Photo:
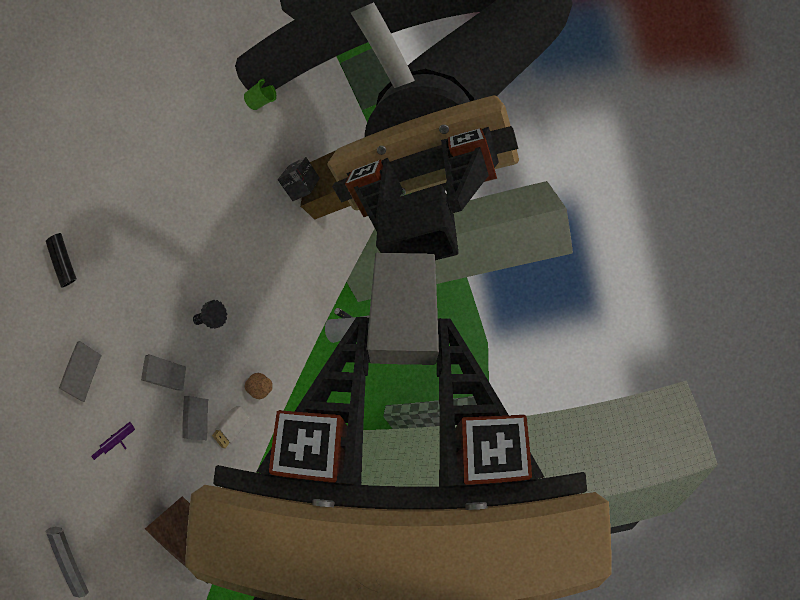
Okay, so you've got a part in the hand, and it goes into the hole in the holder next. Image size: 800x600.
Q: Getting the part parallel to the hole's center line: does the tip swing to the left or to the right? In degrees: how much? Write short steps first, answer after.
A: Tip at [404, 262]
30 mm back along its center line: [403, 339]
If it were straight, that would be at [403, 339]
The difference has a component of 0.4 px to the left
At about 3.31 px/mm, that's 0.4 / 3.31 = 0.1 mm
Its tail end leans asin(0.1 / 30) = 0° that way
Answer: 0 degrees
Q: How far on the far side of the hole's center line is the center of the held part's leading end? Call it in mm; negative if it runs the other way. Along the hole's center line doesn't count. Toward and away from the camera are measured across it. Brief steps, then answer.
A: Tip at [404, 262], hole at [417, 250]
Gap along the axis ≈ 4.4 mm
Pushed straight in, it lands at [404, 253]
Its miss has a component of 3.5 px further from the camera
Scale that way ≈ 1.86 px/mm
Offset = 3.5 / 1.86 = 1.9 mm
Answer: 1.9
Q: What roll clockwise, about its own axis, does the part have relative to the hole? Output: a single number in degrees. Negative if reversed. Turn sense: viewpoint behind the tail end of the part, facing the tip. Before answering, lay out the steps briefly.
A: Across its tip, its midline runs from [375, 262] to [433, 263]
Matched to the hole, that would run from [378, 269] to [432, 255]
So it's rolled about 23° clockwise
Answer: 23
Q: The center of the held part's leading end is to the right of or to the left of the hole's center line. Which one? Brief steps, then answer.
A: Tip at [404, 262], hole at [417, 250]
Gap along the axis ≈ 4.4 mm
Pushed straight in, it lands at [404, 253]
Its miss has a component of 12.9 px to the left
Scale that way ≈ 2.79 px/mm
Offset = 12.9 / 2.79 = 4.6 mm
Answer: left
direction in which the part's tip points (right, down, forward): [0.03, -0.83, 0.55]
